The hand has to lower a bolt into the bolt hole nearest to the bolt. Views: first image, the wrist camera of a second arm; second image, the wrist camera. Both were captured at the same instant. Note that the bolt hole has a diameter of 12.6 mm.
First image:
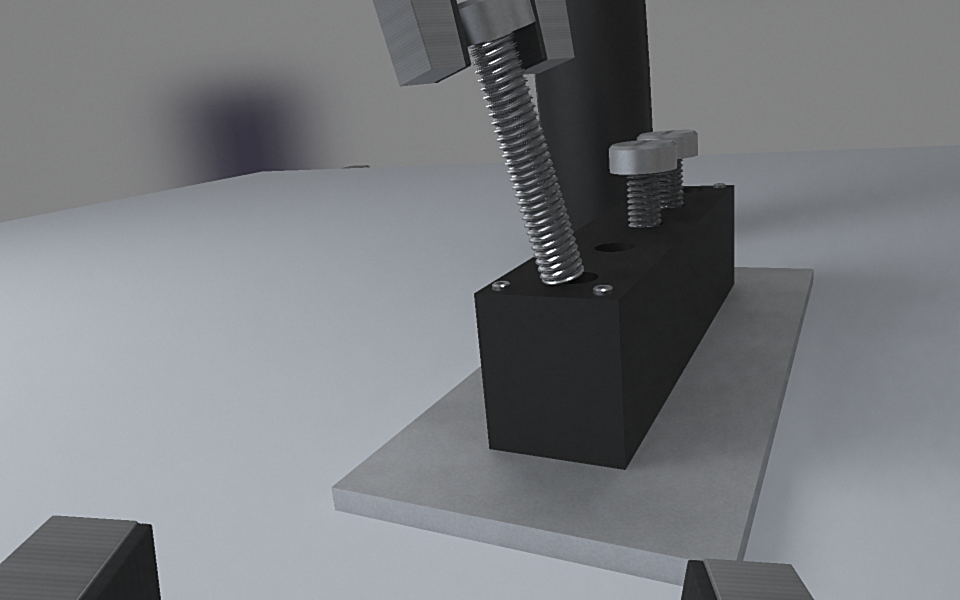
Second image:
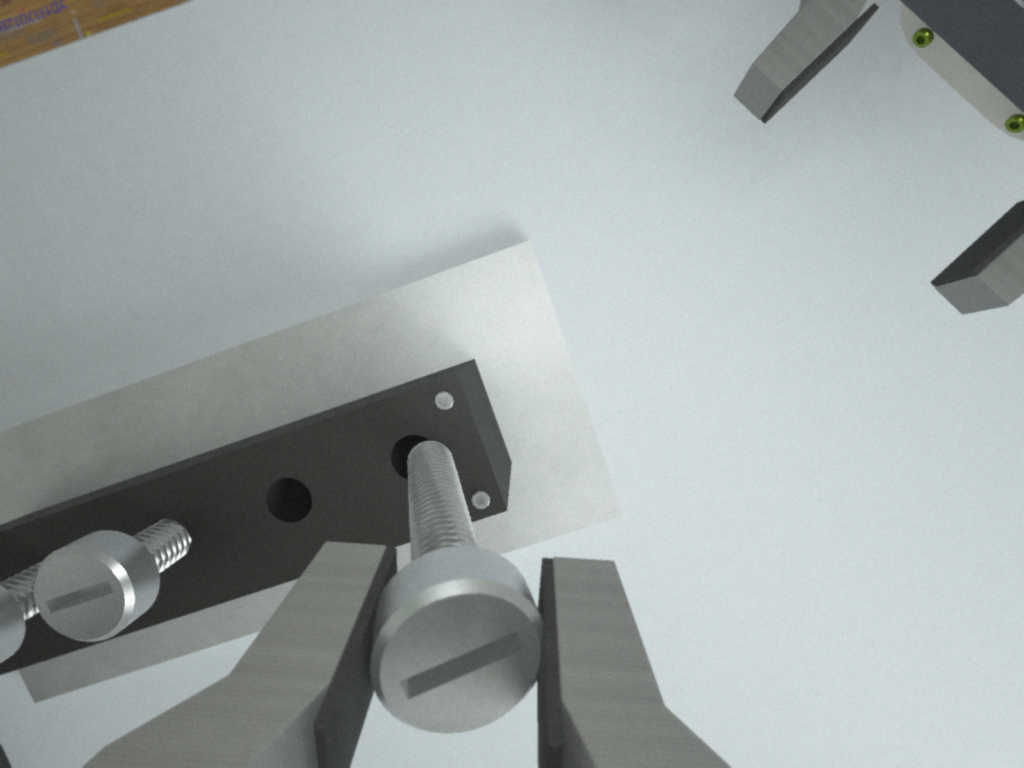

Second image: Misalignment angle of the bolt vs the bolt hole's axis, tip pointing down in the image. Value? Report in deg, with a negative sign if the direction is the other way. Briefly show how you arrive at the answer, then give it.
Tip at (430, 461)
50 mm back along its center line: (447, 566)
If it were straight, that would be at (374, 546)
The difference has a component of 23.7 px down in the image
At about 5.67 px/mm, that's 23.7 / 5.67 = 4.2 mm
Its back end leans asin(4.2 / 50) = 5° that way, so its tip points up in the image
Final answer: -5
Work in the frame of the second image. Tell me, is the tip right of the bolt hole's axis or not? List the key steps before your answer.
Tip at (430, 461), bolt hole at (414, 458)
Gap along the axis ≈ 1.5 mm
Pushed straight in, it lands at (431, 459)
Its miss has a component of 16.6 px right
Scale that way ≈ 3.76 px/mm
Offset = 16.6 / 3.76 = 4.4 mm
Final answer: Yes
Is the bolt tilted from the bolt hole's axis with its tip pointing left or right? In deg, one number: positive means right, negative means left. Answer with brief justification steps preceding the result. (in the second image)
Tip at (430, 461)
50 mm back along its center line: (447, 566)
If it were straight, that would be at (374, 546)
The difference has a component of 69.8 px right
At about 5.95 px/mm, that's 69.8 / 5.95 = 11.7 mm
Its back end leans asin(11.7 / 50) = 14° that way, so its tip points left
Final answer: -14
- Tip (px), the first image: (563, 276)
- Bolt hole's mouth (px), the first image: (575, 277)
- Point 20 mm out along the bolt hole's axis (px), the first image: (570, 204)
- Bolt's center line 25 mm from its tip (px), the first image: (536, 188)
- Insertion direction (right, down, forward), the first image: [0.09, 0.96, 0.28]
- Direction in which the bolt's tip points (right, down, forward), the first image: [0.32, 0.88, 0.36]
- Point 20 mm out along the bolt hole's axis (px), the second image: (395, 482)
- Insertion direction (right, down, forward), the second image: [0.03, -0.13, 0.99]
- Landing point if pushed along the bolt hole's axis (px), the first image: (563, 281)
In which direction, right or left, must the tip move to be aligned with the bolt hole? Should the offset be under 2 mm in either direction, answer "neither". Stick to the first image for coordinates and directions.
Right
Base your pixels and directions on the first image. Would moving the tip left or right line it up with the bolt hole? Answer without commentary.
Right
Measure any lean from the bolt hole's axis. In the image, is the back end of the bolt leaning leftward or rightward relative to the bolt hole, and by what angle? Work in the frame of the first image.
Leftward, 12°
